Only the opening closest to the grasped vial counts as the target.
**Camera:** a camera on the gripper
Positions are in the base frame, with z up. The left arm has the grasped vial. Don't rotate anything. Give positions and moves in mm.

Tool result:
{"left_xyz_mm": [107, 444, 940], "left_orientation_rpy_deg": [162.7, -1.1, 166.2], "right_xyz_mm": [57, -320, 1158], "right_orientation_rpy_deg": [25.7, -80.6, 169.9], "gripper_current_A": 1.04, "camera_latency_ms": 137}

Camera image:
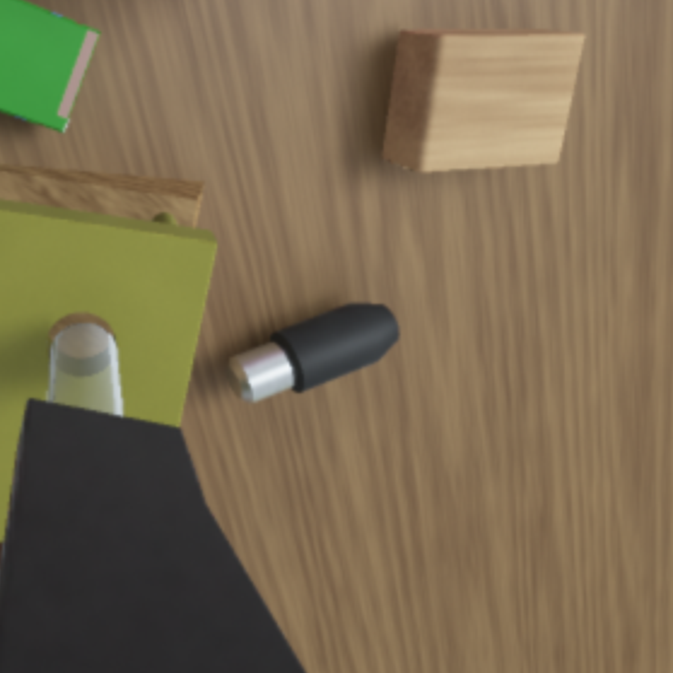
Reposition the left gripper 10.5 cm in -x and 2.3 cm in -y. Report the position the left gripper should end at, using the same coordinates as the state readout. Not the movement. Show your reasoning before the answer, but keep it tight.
Now at [107, 444, 940]
Move by [-105, -23, 0]
x: 107 - 105 = 2
y: 444 - 23 = 421
z: 940 + 0 = 940
Answer: [2, 421, 940]
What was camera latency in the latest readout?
137 ms
